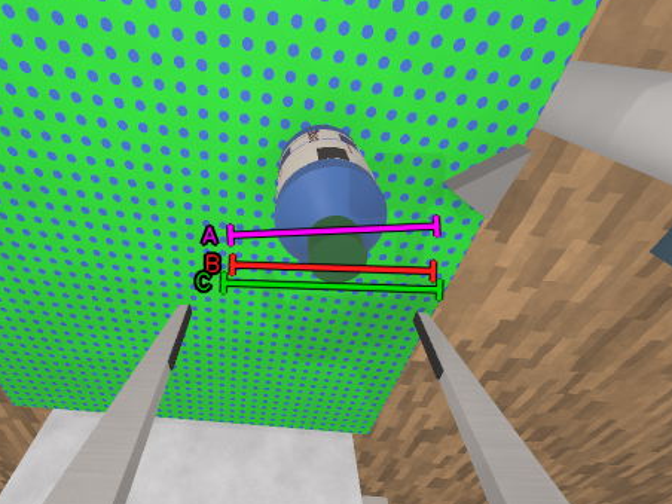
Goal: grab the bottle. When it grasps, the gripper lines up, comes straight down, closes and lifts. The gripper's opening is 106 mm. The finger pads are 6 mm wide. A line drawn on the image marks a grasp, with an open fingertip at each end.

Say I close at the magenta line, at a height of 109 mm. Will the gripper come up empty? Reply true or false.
false
